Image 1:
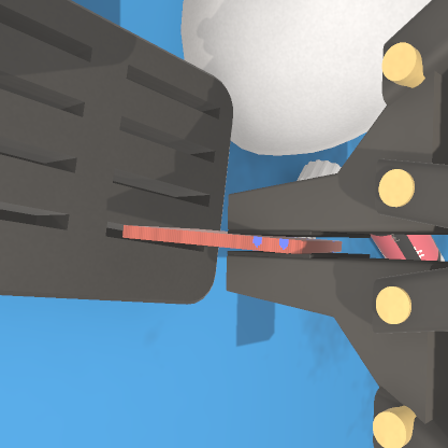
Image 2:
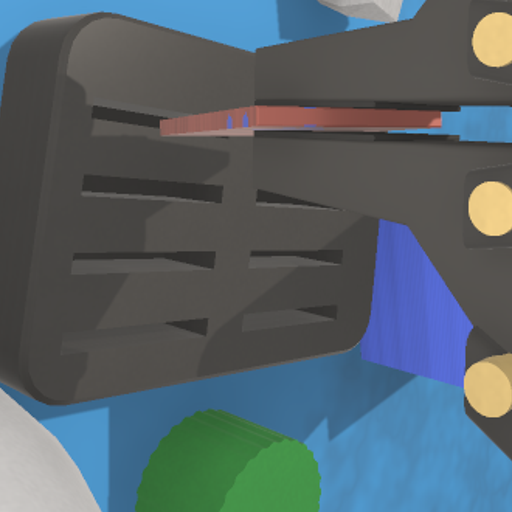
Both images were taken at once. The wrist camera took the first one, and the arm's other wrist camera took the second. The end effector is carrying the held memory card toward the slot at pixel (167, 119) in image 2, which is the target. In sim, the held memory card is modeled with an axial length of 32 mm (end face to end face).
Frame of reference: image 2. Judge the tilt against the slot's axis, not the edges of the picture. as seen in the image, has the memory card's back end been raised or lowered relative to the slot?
it's been raised.

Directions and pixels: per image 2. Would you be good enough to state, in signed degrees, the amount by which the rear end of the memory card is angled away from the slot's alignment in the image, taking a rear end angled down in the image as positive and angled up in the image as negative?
-3°

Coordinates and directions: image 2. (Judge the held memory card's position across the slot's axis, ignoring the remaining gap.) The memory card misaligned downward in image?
Yes

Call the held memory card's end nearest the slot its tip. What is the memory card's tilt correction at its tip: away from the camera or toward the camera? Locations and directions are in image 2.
The tip needs 19° toward the camera.

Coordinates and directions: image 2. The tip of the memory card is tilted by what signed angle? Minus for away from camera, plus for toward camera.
-19°

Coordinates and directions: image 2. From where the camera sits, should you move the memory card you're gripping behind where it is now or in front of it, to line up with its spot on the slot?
In front

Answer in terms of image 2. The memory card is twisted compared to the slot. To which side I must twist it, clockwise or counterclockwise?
Clockwise

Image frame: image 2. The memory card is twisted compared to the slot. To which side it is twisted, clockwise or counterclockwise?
Counterclockwise
